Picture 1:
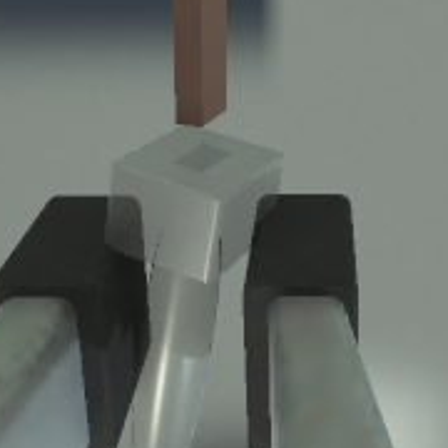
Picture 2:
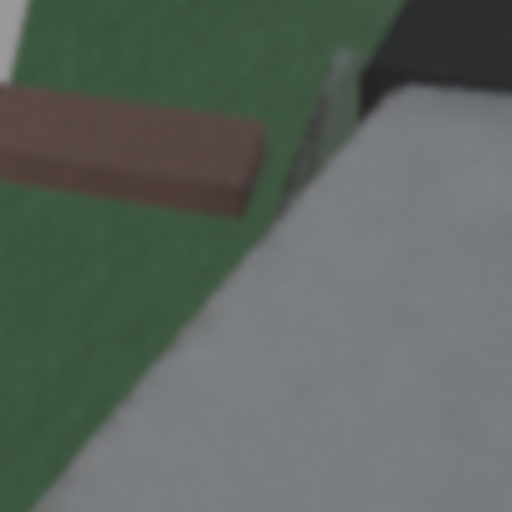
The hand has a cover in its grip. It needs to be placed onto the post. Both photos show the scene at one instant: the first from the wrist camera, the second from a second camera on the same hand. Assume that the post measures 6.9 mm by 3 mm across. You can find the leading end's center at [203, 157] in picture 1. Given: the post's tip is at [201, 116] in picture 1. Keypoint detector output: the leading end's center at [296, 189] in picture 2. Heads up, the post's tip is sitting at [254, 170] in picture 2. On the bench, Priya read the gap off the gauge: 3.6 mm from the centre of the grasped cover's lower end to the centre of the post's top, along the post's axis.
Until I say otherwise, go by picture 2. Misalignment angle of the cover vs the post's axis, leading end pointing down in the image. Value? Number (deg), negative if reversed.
-7
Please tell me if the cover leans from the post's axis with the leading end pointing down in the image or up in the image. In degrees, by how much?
up, 7°
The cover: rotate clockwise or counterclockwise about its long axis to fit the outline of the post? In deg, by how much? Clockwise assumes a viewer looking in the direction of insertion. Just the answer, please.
clockwise, 3°
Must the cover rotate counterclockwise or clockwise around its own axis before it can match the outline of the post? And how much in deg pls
clockwise, 3°
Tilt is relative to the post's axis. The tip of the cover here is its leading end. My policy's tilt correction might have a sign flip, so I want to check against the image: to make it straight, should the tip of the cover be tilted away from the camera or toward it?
The tip should be tilted away from the camera.
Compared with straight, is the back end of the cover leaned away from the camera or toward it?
Away from the camera
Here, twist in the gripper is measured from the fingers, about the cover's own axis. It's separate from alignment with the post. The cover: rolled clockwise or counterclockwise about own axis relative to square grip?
counterclockwise
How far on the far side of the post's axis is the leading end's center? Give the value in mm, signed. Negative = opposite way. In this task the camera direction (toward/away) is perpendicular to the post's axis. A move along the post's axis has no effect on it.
-3
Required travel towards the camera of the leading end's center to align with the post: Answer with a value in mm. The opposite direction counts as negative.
-3
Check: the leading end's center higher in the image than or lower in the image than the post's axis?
lower
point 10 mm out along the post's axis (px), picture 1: [202, 205]
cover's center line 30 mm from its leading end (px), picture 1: [167, 395]
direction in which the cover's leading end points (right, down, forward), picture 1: [0.18, -0.90, -0.41]
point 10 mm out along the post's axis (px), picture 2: [396, 191]
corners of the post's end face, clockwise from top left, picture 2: [266, 121], [268, 154], [242, 219], [240, 186]
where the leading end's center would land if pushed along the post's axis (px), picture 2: [244, 181]
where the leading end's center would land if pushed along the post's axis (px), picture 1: [202, 124]
